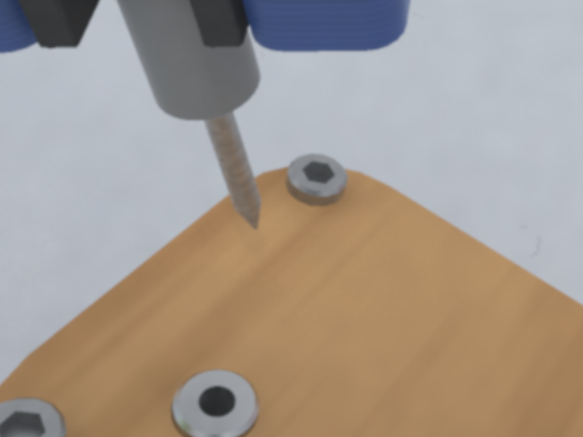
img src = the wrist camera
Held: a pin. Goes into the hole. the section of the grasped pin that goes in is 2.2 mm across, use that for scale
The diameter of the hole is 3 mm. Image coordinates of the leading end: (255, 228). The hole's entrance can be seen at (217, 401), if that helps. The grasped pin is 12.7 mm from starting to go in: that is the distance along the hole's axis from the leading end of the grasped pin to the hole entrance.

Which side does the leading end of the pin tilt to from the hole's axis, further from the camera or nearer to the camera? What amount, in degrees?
further, 6°

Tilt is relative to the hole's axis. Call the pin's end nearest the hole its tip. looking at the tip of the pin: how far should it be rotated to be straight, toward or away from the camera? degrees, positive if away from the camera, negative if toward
-6°

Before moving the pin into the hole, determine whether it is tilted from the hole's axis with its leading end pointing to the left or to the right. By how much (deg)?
right, 19°

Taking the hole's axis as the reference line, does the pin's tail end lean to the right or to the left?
left

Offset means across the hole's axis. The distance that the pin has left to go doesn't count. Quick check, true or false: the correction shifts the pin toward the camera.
True

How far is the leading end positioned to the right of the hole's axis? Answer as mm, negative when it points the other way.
0.0

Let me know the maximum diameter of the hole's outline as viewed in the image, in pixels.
37 px

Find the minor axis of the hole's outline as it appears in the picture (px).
31 px

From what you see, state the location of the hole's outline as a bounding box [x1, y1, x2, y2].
[198, 385, 235, 417]

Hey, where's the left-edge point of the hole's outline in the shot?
(198, 398)

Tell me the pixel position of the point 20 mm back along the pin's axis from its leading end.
(196, 49)

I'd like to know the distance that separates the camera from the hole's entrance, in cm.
9.7 cm

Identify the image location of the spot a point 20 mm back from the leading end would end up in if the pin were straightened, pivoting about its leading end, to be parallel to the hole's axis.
(297, 41)

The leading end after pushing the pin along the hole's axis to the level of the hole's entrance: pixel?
(234, 323)
